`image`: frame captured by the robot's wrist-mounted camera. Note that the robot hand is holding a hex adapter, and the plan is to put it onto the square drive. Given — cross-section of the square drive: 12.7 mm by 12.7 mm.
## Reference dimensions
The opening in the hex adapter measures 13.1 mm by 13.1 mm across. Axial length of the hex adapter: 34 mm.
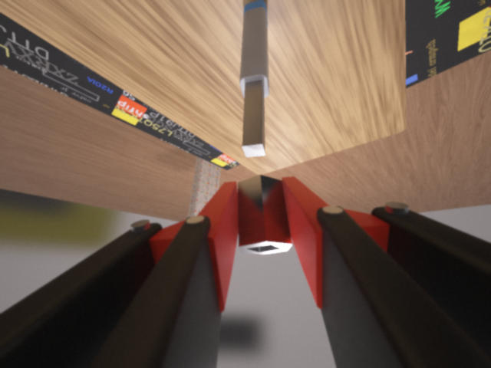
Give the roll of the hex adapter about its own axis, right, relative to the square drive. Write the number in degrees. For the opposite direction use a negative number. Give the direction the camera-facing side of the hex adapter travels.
-19.0
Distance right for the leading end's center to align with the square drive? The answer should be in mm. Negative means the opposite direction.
-3.4
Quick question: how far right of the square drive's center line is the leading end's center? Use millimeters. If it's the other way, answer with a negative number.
3.4
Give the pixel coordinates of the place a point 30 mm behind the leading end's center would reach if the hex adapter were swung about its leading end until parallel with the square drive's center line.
(259, 241)
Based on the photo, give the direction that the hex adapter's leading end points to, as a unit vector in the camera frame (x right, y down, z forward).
[-0.03, -0.86, 0.51]
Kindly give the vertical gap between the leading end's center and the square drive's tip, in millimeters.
24.6 mm
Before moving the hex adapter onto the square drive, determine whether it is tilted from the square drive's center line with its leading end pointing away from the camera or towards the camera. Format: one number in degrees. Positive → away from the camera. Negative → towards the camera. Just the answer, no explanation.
7.2
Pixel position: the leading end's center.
(259, 187)
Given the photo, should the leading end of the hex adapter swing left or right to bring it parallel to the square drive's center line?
right
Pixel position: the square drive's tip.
(253, 150)
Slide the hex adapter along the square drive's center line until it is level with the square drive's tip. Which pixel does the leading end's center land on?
(259, 151)
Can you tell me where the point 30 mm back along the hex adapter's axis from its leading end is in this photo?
(263, 240)
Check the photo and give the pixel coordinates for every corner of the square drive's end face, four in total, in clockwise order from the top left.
(241, 146), (262, 143), (265, 155), (246, 157)
